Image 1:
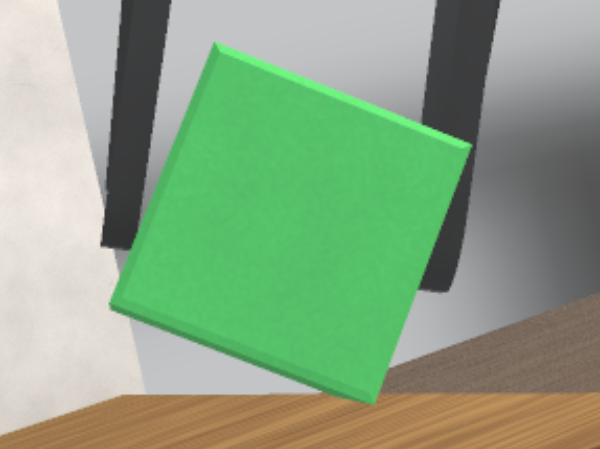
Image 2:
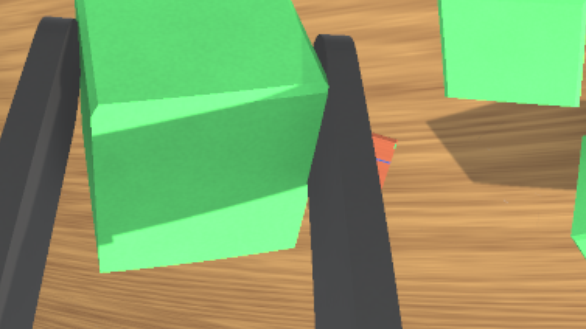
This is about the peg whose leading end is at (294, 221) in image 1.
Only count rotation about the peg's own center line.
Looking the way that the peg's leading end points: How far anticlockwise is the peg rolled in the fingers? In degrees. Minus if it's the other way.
13.6
